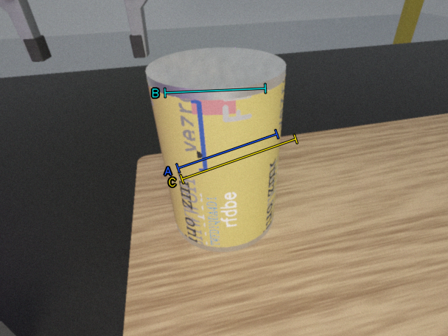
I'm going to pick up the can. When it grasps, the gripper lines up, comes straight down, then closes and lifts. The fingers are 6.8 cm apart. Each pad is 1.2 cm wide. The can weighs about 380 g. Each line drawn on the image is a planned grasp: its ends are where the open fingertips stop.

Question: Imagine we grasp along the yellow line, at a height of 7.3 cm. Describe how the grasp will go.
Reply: It slips out as the fingers close.
